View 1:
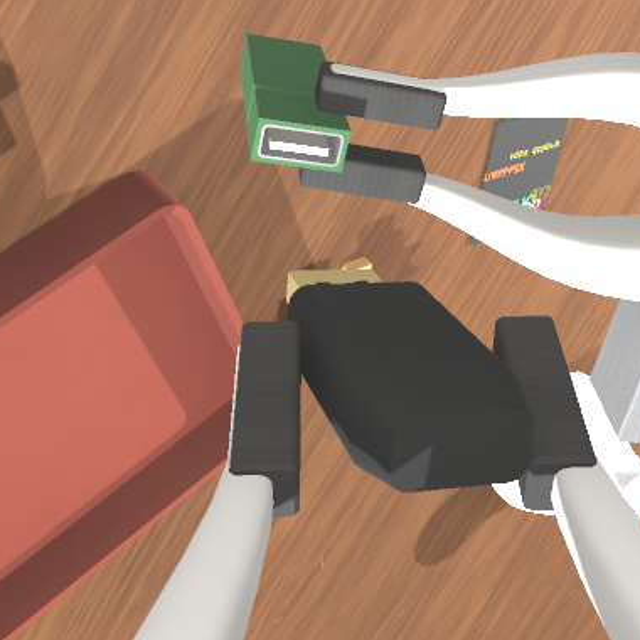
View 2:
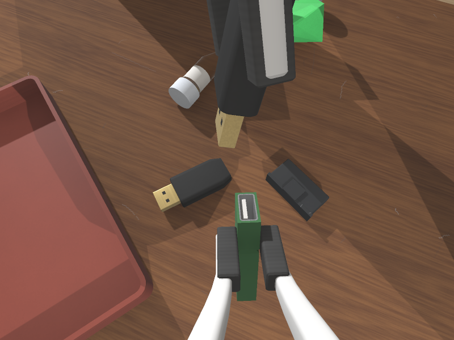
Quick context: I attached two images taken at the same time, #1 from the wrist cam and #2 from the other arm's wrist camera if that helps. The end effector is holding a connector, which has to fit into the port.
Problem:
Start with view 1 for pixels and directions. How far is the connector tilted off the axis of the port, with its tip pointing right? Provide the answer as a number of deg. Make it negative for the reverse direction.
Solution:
-12
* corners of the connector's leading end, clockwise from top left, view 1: (288, 270), (371, 268), (369, 298), (285, 301)
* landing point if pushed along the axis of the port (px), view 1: (307, 187)
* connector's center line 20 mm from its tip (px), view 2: (242, 67)
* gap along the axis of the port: 29.4 mm
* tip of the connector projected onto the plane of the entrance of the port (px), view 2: (226, 212)
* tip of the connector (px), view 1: (329, 284)
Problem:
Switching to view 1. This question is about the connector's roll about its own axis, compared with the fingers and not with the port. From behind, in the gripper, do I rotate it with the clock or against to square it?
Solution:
against
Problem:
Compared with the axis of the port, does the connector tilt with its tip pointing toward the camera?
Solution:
no
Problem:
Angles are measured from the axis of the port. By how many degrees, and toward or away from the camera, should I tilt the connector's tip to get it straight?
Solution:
9 degrees, toward the camera.
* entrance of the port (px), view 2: (247, 206)
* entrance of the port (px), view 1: (300, 145)
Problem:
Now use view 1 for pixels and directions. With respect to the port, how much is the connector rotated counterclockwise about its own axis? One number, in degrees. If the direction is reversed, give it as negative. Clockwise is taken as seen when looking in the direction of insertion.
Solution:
5
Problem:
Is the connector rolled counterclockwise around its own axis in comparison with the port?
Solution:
yes
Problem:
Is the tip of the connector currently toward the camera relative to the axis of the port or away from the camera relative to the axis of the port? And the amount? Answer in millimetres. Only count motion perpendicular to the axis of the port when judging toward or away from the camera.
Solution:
away, 7.6 mm
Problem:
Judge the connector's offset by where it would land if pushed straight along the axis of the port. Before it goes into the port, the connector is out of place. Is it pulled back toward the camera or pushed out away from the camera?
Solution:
Pushed out
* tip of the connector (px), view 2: (224, 134)
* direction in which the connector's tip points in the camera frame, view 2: [-0.21, 0.72, 0.66]
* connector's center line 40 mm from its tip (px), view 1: (443, 426)
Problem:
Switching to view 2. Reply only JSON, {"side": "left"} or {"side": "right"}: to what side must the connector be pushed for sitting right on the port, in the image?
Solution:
{"side": "right"}
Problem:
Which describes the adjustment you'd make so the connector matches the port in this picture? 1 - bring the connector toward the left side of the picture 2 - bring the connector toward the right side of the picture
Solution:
2
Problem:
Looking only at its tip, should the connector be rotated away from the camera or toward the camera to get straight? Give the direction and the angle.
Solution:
Toward the camera, 6°
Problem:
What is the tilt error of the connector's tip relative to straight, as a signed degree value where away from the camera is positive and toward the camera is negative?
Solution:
+6°
